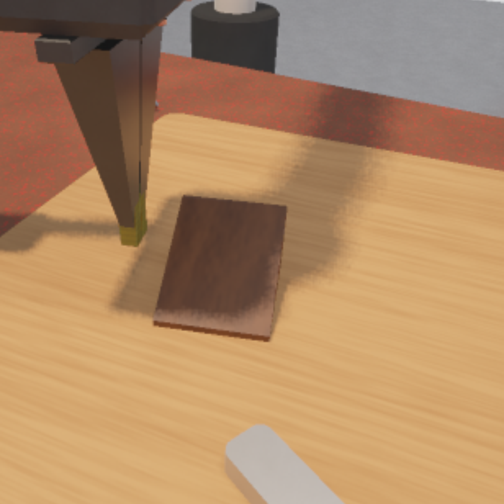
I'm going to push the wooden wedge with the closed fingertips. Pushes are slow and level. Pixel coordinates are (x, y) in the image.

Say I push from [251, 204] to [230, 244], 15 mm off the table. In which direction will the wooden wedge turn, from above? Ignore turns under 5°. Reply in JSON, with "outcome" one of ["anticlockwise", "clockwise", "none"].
{"outcome": "none"}
